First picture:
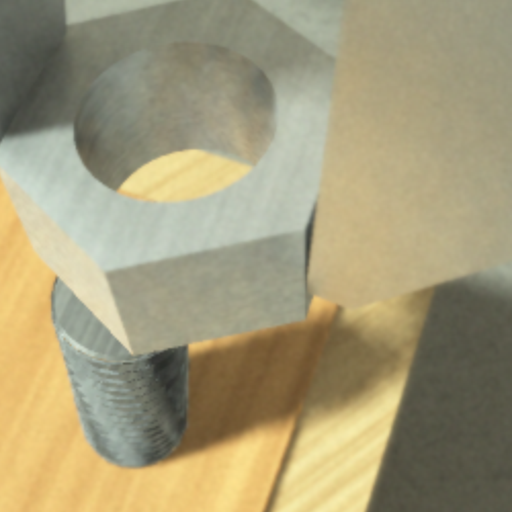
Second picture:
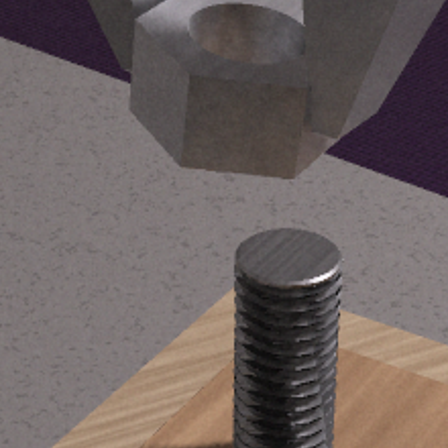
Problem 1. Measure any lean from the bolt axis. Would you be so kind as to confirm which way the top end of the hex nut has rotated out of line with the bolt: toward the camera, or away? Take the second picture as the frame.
Toward
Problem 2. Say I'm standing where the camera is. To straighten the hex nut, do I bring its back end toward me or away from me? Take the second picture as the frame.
Away
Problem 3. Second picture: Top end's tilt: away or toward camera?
toward
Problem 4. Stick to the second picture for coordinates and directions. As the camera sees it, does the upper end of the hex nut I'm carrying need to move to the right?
No
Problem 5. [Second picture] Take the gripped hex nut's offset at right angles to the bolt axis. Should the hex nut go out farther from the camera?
No
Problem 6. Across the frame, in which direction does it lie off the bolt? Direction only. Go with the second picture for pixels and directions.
left
